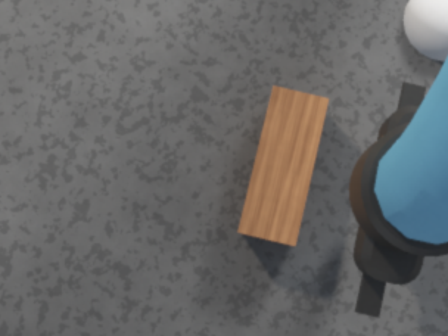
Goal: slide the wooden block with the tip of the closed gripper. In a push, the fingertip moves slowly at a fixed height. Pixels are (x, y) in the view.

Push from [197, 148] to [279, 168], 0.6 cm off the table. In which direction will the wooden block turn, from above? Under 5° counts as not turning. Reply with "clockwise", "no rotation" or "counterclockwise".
no rotation
